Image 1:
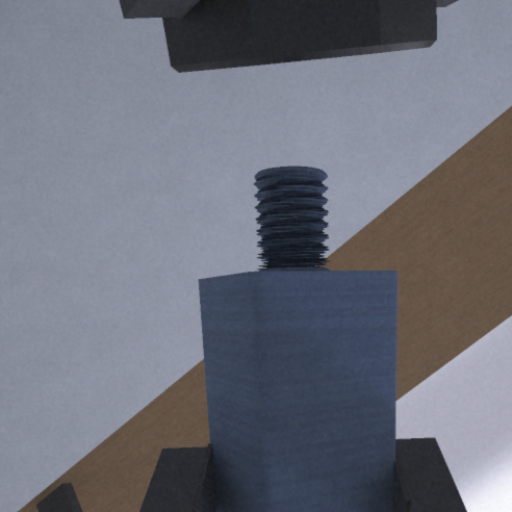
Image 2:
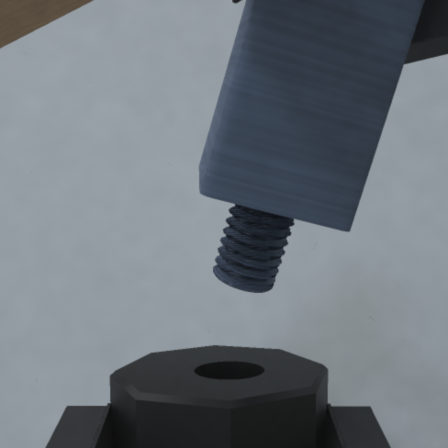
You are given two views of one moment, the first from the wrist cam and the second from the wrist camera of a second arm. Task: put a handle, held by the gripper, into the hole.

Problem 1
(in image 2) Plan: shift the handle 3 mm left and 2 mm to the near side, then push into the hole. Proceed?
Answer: Not yet. Swing the handle's back end 16° left and 16° to the far side, pivoting on its tip. Then make that move, and push it straight in.
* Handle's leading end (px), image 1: (290, 173)
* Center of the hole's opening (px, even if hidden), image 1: (298, 60)
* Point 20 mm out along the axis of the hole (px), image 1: (308, 161)
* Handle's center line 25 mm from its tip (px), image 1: (294, 291)
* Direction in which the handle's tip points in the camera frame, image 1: [-0.03, -1.00, 0.00]
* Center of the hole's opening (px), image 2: (229, 369)
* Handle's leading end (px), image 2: (242, 279)
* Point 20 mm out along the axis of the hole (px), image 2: (228, 288)
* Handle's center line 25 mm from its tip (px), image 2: (272, 181)
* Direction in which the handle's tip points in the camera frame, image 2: [-0.26, 0.90, 0.35]
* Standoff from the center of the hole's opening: 22 mm
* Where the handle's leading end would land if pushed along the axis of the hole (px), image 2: (243, 367)
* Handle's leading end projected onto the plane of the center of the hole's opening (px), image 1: (278, 62)
